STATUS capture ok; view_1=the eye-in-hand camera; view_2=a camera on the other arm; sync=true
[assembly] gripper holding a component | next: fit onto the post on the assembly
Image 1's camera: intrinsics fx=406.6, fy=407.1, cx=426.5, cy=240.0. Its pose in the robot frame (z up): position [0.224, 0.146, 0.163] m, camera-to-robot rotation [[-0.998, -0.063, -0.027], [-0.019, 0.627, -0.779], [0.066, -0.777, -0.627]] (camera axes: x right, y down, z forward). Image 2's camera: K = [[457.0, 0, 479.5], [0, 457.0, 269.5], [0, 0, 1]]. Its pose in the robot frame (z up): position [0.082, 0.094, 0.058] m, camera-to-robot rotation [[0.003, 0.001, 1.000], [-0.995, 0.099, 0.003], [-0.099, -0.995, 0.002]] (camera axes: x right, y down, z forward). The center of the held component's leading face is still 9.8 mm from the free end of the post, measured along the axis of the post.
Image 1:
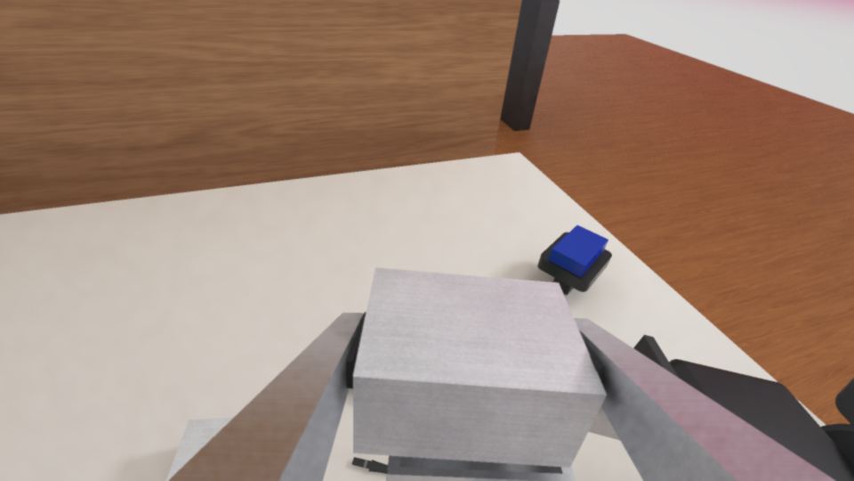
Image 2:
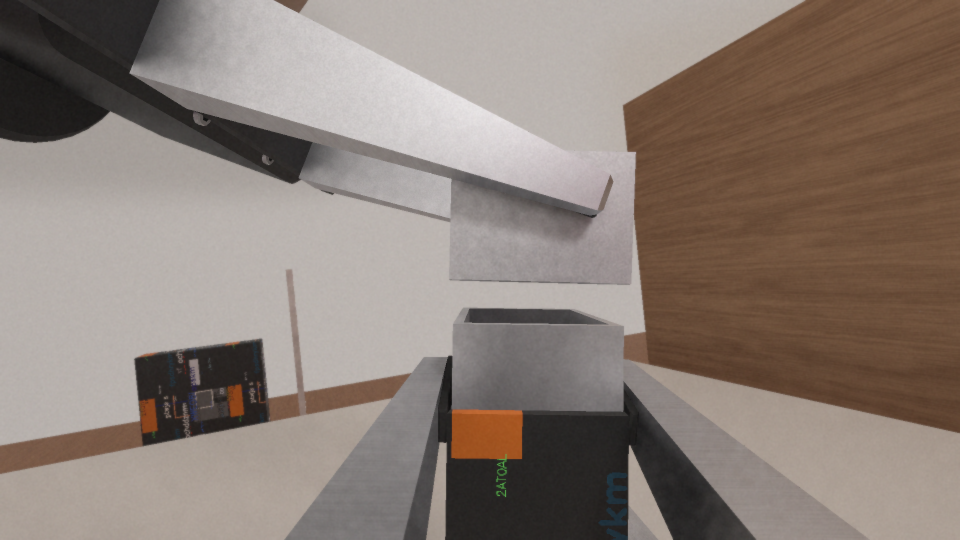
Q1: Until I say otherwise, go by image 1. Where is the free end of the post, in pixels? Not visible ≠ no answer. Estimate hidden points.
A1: [476, 418]
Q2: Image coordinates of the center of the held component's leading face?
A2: [458, 394]
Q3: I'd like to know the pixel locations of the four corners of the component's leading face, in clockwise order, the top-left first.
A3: [372, 337], [536, 350], [569, 468], [353, 453]
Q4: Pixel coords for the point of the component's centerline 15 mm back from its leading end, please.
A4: [465, 358]
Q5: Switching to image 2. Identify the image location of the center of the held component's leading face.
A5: [527, 277]
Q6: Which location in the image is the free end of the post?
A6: [526, 314]
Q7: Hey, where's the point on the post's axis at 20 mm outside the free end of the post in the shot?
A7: [527, 238]
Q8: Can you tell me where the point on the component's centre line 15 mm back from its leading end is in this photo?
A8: [529, 223]
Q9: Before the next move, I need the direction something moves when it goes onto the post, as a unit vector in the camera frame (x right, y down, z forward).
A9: [-0.01, 1.00, -0.02]
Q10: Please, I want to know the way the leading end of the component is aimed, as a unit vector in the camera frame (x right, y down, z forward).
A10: [-0.03, 1.00, 0.03]
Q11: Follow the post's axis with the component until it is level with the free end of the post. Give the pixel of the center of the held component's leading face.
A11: [527, 313]
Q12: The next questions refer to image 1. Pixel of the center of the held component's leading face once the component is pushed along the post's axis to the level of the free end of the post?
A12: [455, 414]
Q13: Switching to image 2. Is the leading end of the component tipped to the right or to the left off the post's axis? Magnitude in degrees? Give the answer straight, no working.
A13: 1° left
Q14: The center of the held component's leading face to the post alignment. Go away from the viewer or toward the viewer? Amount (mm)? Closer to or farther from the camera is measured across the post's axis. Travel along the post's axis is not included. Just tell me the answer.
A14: 6.3 mm toward
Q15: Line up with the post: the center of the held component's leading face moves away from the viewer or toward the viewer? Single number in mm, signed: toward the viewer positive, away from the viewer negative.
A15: 6.3
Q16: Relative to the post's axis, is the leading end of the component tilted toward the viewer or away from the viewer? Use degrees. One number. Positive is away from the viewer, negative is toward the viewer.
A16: 2
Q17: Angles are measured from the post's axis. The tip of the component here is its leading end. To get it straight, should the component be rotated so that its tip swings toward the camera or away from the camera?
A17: Toward the camera
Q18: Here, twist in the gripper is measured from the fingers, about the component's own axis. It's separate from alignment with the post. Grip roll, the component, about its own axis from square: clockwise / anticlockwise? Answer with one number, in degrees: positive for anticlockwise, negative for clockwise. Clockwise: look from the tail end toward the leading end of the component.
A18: 0
